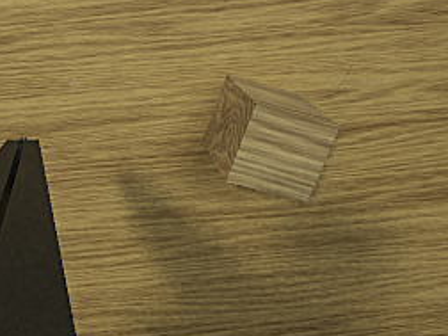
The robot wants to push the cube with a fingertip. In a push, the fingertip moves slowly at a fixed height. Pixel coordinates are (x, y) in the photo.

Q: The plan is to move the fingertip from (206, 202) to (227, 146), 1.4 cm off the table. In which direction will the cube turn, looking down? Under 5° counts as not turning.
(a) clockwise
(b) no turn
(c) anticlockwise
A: a
